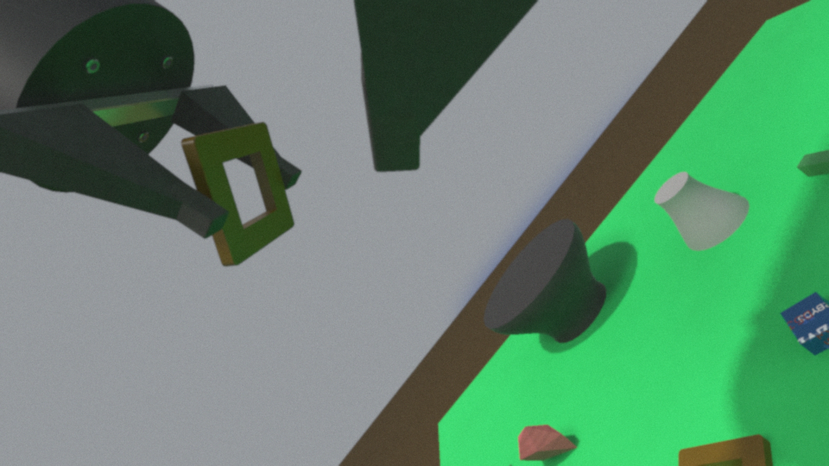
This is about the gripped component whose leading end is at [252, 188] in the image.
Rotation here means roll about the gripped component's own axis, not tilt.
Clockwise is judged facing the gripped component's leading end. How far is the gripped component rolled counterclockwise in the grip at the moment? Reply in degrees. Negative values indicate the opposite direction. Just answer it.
-2
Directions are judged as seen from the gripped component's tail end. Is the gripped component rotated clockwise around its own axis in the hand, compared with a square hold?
no
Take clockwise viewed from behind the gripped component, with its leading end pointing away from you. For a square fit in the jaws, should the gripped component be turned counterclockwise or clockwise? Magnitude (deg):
2 degrees clockwise
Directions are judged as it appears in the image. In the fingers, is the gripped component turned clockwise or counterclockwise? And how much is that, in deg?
2 degrees clockwise
